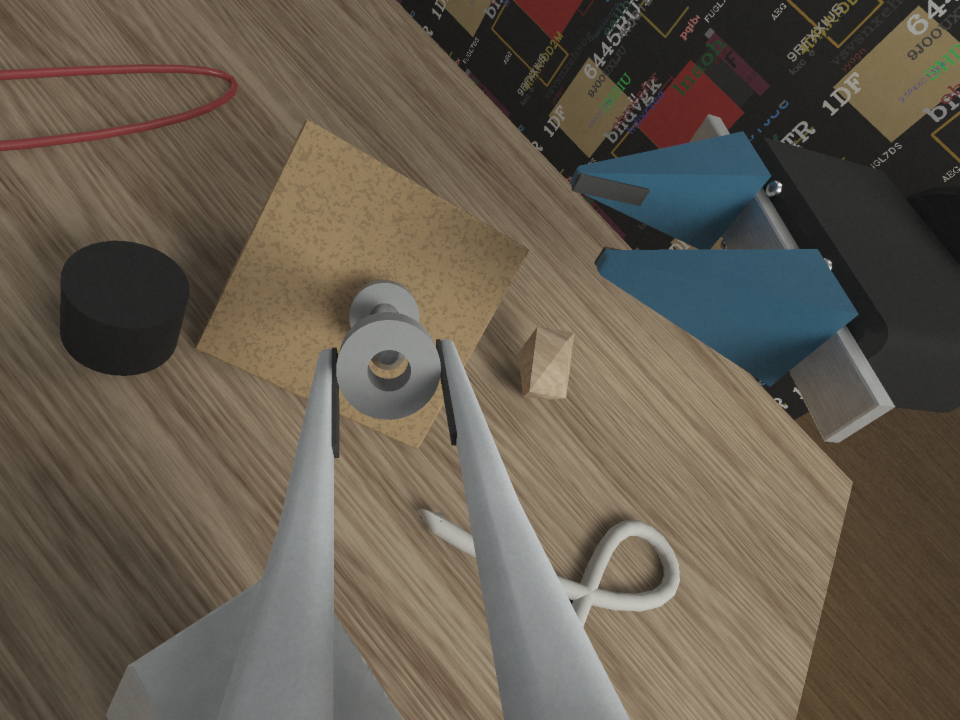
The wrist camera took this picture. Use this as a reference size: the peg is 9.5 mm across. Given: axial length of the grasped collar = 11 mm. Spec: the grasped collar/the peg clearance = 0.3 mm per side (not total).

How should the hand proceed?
It's lined up and straight, so guide it straight on.
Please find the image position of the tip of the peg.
(387, 354)
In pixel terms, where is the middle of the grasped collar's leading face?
(388, 359)
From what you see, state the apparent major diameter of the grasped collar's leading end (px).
97 px
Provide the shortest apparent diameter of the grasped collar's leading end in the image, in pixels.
93 px
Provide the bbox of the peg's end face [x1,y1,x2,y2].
[376, 343, 398, 364]
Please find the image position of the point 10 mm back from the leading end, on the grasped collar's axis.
(389, 370)
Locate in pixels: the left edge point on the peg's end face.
(376, 354)
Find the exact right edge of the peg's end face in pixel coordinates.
(398, 353)
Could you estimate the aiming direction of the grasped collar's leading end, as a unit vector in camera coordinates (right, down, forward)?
[-0.17, -0.25, 0.95]
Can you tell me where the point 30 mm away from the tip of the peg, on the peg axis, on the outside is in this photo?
(390, 387)
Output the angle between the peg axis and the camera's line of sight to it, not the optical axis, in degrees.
14 degrees
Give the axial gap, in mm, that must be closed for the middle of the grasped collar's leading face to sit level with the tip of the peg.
Can't tell exactly from nearly end-on: probably 0 to 11 mm. A look from the side would settle it.
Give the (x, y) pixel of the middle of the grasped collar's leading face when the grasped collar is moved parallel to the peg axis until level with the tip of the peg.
(387, 353)
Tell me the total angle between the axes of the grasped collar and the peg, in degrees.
0 degrees
